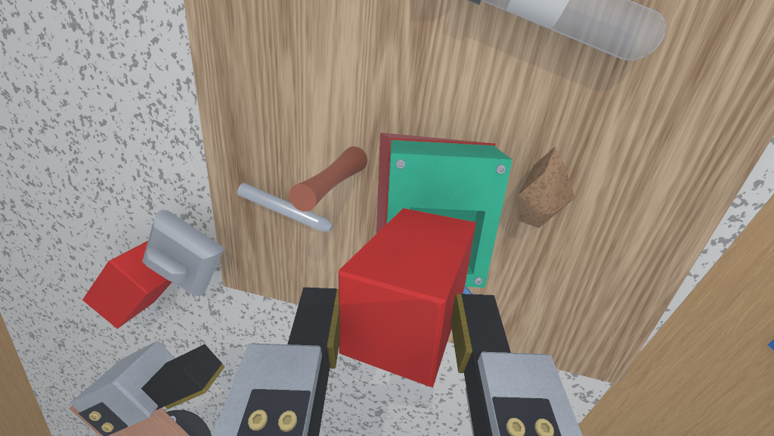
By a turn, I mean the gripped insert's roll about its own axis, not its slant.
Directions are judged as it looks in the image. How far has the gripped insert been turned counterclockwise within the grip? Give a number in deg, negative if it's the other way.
-0.3
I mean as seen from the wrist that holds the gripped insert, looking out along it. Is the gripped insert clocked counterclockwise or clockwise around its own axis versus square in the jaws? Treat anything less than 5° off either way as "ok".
ok
